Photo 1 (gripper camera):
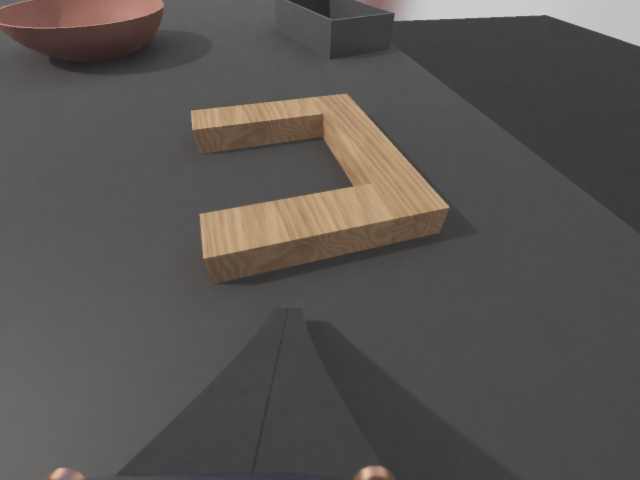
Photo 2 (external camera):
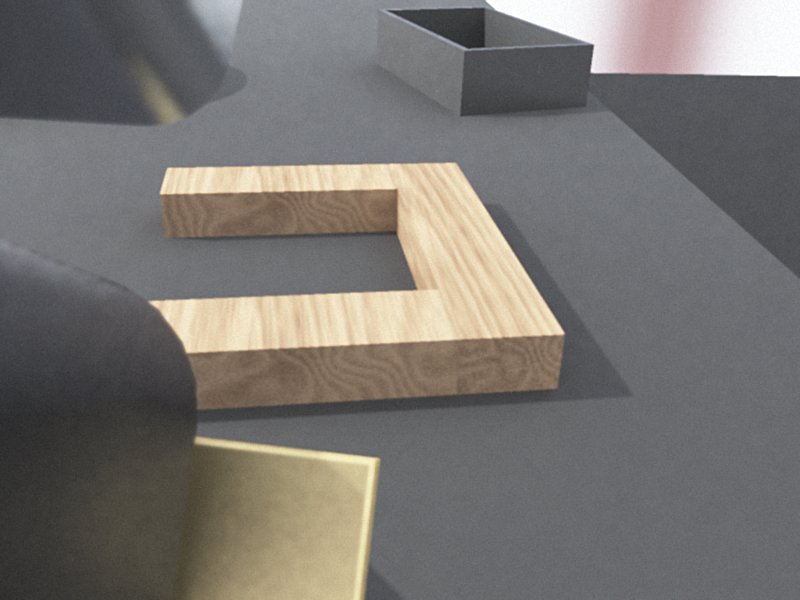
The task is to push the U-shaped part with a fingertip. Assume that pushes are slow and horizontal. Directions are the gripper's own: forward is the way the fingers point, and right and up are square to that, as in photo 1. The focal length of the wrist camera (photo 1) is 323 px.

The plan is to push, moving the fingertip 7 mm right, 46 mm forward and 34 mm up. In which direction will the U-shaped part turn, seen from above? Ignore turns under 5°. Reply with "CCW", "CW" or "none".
none

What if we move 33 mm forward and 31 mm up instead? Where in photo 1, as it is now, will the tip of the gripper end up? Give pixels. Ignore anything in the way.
[293, 232]

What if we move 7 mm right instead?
[306, 320]
